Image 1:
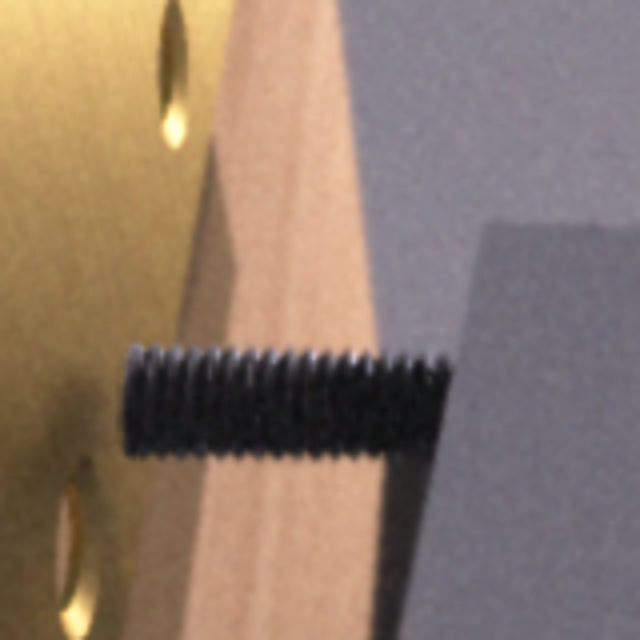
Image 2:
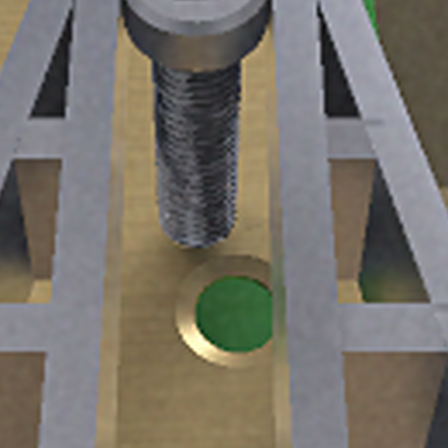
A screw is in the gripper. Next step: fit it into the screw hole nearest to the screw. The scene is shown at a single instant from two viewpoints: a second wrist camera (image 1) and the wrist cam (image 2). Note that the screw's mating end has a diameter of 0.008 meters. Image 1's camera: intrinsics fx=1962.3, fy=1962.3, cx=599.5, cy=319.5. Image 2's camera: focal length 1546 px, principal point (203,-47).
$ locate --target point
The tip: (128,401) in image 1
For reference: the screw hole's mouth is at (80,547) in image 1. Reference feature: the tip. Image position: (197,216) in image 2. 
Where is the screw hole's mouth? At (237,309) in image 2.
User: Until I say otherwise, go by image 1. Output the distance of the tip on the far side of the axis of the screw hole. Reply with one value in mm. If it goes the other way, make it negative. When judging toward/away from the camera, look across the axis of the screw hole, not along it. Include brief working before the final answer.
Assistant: Image 1: tip at (128,401), screw hole at (80,547)
Image 2: tip at (197,216), screw hole at (237,309)
Let g be the gap along the axis, d the offset away from image 1's camera, and s the offset downward in image 1
s ≈ -9.6 mm
In image 1 it looks 2.6 mm out along the axis: 0.97 g + 0.23 d + 0.01 s = 2.6
In image 2 it looks -4.3 mm across the axis (right is positive): 0.78 d + 0.63 s = -4.3
Solving: g = 2.2 mm, d = 2.2 mm
=> 2.2
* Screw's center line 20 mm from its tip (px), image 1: (428,406)
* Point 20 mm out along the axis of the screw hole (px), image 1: (388,552)
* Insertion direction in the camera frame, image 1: [-1.00, -0.02, -0.02]
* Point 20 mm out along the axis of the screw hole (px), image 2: (241,198)
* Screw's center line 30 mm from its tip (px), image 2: (196,30)
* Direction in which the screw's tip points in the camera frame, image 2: [0.00, 0.66, 0.75]
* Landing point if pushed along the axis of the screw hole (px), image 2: (197,227)
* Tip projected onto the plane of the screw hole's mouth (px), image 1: (94,401)
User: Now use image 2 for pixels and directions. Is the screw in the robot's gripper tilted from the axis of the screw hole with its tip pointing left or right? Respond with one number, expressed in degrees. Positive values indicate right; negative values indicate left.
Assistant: 0
